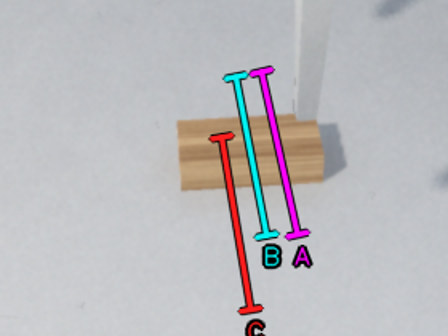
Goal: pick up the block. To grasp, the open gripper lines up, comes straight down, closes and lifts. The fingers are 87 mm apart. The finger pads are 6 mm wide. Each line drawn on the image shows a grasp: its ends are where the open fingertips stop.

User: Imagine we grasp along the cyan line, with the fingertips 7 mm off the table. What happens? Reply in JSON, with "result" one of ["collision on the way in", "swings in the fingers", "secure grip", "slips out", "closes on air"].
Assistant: {"result": "secure grip"}
